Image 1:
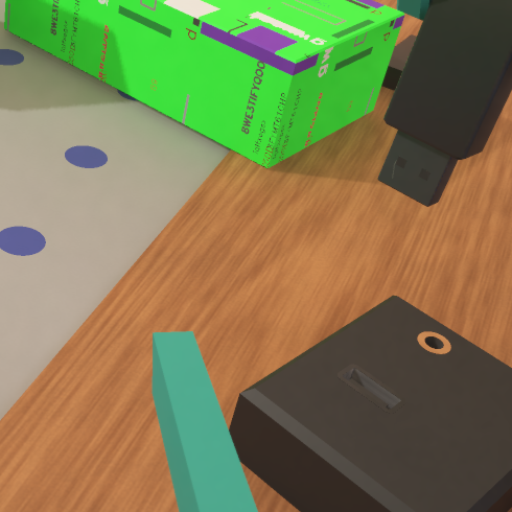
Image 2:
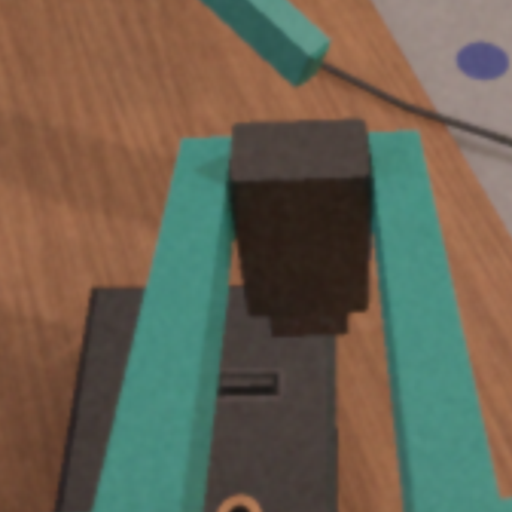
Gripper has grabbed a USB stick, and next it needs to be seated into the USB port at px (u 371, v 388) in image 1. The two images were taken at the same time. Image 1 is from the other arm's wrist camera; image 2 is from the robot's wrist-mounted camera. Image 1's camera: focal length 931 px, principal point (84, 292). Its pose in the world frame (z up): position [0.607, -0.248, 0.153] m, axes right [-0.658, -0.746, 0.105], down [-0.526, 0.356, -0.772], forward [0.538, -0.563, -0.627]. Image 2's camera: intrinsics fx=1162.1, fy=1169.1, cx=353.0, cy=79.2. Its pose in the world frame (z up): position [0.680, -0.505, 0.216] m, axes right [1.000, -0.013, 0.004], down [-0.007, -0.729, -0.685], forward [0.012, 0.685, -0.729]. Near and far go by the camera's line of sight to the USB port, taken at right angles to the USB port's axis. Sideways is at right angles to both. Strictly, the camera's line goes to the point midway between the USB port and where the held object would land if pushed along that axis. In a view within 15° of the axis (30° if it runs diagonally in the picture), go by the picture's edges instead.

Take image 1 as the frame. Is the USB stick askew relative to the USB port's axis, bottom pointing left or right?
Left
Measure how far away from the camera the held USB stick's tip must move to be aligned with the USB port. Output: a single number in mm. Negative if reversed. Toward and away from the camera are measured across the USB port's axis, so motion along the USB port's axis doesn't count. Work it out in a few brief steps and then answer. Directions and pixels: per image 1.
Image 1: bottom at (407, 191), USB port at (371, 388)
Image 2: bottom at (309, 323), USB port at (246, 384)
Let g be the gap along the axis, d the offset away from image 1's camera, and s the offset to the right in image 1
s ≈ -7.9 mm
In image 1 it looks 39.3 mm out along the axis: 0.77 g + 0.64 d + 0.02 s = 39.3
In image 2 it looks 7.6 mm out along the axis: 0.48 g - 0.85 d - 0.19 s = 7.6
Solving: g = 38.9 mm, d = 14.8 mm
Answer: -14.8
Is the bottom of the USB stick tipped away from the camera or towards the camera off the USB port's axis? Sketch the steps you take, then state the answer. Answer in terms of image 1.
Bottom at (407, 191)
30 mm back along its center line: (470, 48)
If it were straight, that would be at (460, 51)
The difference has a component of 6.6 px away from the camera
At about 2.04 px/mm, that's 6.6 / 2.04 = 3.2 mm
Its top leans asin(3.2 / 30) = 6° that way, so its bottom points towards the camera
Answer: Towards
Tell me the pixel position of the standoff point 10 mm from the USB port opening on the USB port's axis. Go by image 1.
(385, 353)
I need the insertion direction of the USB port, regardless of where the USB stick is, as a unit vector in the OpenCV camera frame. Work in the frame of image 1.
[-0.10, 0.77, 0.63]
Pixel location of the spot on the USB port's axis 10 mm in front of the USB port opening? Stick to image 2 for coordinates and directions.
(242, 357)
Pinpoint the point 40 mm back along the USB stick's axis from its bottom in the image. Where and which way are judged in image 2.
(301, 189)
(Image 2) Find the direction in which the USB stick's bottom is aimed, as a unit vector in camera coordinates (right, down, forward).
[0.00, 0.60, 0.80]
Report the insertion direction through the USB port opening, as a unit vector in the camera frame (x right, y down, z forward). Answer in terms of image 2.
[0.00, 0.68, 0.73]
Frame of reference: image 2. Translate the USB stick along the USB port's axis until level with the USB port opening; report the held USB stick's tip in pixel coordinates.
(314, 438)
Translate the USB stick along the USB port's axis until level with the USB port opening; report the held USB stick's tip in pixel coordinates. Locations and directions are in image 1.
(352, 335)
